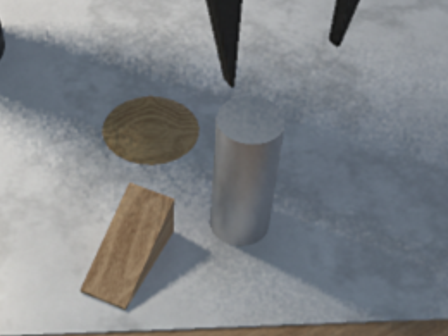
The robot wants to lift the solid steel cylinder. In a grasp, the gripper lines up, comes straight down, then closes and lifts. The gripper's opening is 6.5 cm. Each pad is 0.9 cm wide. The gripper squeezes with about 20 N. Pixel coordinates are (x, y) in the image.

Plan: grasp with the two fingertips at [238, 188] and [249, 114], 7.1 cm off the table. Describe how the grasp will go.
It's held firmly, and lifts cleanly.
